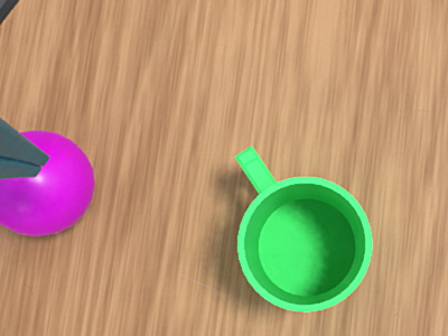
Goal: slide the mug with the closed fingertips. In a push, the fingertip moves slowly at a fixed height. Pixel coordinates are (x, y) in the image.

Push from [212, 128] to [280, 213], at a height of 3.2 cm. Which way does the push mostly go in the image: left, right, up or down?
down

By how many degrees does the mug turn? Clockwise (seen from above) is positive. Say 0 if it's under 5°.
0
